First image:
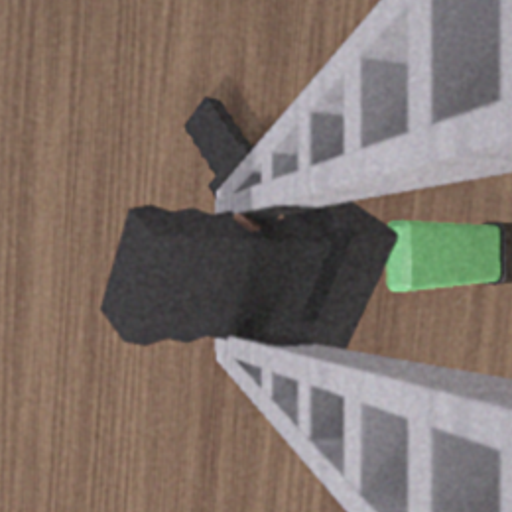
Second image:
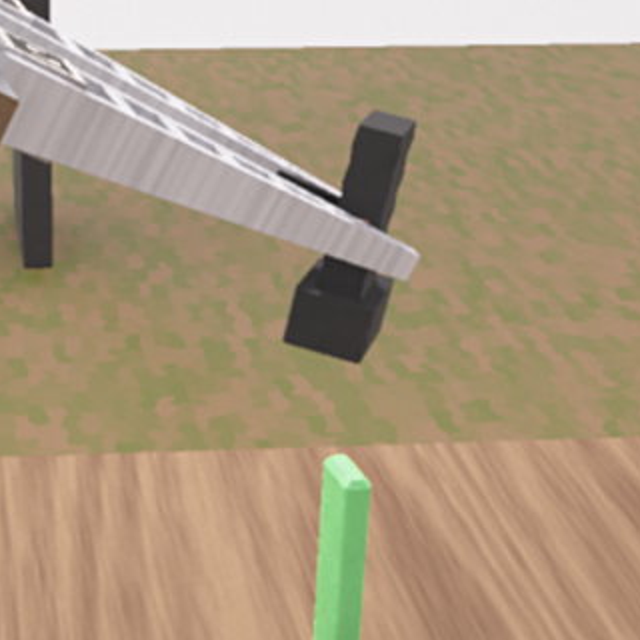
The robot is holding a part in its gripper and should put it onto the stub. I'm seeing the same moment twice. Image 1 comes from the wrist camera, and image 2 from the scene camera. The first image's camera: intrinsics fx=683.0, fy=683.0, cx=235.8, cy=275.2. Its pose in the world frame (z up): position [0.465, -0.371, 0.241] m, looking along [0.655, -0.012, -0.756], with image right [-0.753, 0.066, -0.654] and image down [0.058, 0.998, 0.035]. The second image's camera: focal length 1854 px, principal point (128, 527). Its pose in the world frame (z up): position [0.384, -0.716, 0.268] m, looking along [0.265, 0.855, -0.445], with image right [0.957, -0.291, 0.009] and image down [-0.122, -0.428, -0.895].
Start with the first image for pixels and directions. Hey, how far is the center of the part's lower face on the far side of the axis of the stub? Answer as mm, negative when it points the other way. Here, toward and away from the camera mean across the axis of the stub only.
-4.1
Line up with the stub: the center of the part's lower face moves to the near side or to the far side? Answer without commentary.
far side
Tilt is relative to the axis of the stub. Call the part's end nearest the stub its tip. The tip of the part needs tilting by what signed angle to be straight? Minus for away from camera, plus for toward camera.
-11°
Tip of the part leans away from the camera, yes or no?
No
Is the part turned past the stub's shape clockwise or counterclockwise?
clockwise
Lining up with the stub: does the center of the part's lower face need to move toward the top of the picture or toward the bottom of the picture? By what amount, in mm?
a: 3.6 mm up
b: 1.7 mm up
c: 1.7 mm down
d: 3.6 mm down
a
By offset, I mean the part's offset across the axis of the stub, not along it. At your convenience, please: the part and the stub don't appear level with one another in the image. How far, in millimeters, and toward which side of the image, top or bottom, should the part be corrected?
Toward the top, 3.6 mm
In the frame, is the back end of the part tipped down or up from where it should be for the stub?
up
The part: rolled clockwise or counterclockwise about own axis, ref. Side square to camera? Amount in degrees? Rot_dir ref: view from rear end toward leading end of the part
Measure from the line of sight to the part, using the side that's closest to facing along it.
31° clockwise
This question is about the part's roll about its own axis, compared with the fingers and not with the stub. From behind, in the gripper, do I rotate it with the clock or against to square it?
against
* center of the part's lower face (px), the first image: (341, 275)
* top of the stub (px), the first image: (395, 255)
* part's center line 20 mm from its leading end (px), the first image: (262, 275)
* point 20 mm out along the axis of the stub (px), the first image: (349, 257)
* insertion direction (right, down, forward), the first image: [0.65, -0.03, 0.76]
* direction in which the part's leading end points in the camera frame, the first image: [0.78, 0.00, 0.62]
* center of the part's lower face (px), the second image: (332, 336)
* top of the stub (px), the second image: (347, 467)
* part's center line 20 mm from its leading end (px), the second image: (355, 247)
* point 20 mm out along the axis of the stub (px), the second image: (353, 383)
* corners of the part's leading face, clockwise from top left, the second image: (306, 308), (381, 329), (359, 365), (280, 342)
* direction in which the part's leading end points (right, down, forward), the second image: [-0.20, 0.88, 0.43]
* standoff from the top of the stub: 29.8 mm
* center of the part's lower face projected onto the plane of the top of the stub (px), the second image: (324, 462)
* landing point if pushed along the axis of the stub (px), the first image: (412, 271)
